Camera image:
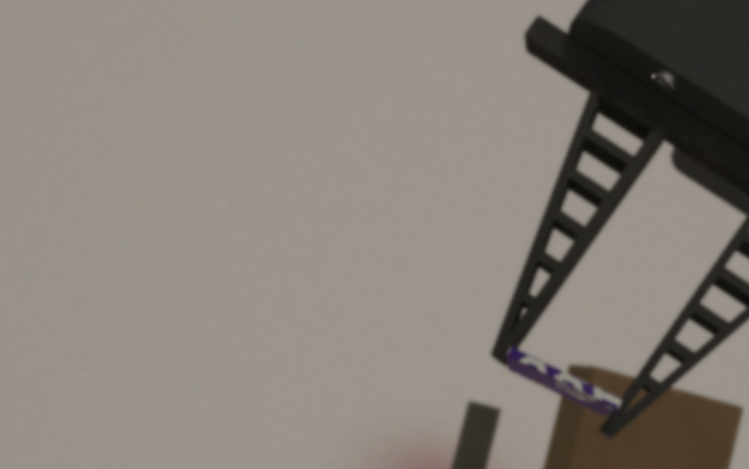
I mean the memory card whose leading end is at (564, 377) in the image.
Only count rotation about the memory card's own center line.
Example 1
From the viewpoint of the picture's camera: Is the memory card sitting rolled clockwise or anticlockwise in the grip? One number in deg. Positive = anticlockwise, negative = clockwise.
9
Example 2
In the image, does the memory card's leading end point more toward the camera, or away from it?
toward
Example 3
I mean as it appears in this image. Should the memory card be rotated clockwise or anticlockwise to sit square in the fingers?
clockwise
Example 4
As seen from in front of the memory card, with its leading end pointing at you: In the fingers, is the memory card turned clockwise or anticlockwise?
anticlockwise
